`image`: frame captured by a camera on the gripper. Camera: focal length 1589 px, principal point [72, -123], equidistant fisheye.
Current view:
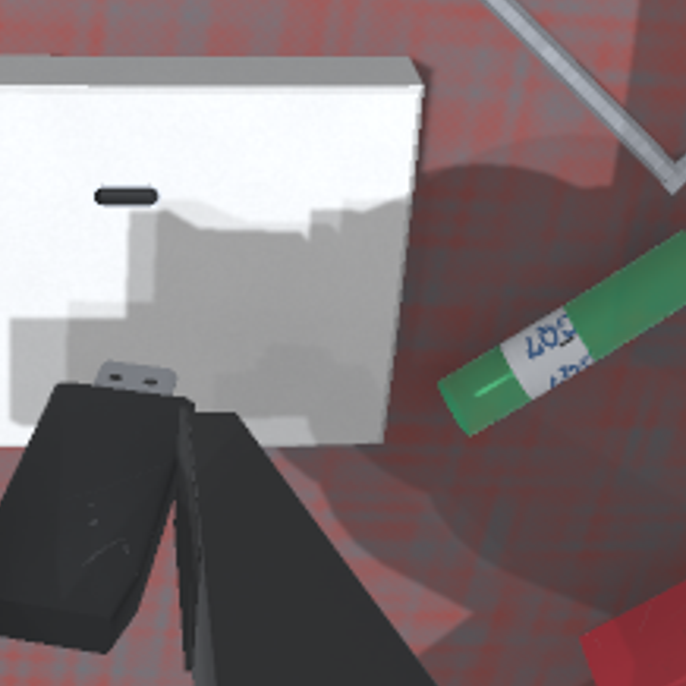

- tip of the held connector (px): [139, 373]
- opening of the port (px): [126, 196]
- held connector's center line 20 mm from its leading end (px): [96, 482]
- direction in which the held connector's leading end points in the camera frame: [0.24, -0.25, 0.94]
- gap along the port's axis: 0.0458 m
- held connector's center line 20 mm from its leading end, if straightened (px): [145, 489]
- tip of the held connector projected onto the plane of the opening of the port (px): [127, 177]
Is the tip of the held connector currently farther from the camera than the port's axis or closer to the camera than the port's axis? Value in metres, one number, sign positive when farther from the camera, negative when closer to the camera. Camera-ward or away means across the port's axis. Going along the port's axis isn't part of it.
-0.0028
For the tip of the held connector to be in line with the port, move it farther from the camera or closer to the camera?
farther
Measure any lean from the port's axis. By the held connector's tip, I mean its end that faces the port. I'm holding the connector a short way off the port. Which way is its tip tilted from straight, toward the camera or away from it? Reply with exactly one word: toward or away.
away
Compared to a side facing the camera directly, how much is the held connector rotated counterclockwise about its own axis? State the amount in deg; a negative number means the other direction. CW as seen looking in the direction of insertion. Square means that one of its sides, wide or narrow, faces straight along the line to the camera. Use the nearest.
15.6
